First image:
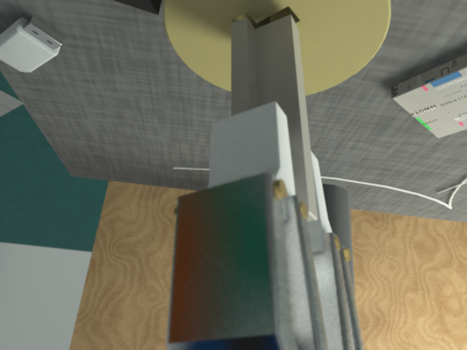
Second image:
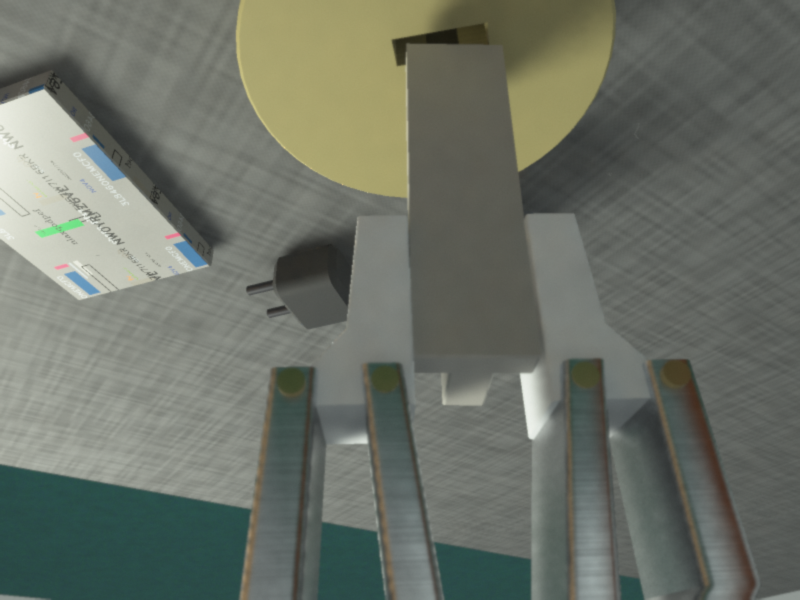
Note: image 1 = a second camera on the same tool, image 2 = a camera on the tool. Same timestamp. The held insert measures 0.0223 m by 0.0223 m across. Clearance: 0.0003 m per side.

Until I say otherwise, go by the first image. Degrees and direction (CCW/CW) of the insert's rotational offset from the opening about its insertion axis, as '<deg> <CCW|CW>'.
11 CW
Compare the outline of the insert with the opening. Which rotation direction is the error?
Clockwise
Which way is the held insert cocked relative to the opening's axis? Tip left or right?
left
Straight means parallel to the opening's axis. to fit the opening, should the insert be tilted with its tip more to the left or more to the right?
right
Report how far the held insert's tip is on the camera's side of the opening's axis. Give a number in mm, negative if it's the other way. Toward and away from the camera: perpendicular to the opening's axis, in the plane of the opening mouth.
+0.9
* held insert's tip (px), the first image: (268, 31)
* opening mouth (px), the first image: (270, 26)
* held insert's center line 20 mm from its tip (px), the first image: (270, 70)
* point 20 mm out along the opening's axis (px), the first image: (268, 64)
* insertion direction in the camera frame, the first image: [0.09, -0.91, 0.41]
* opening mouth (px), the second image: (444, 71)
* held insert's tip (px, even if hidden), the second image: (450, 80)
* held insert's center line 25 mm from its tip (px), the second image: (455, 157)
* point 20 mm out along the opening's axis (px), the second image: (450, 124)
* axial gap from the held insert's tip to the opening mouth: 3.9 mm
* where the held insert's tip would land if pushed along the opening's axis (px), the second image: (449, 71)
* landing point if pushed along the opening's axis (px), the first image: (269, 24)
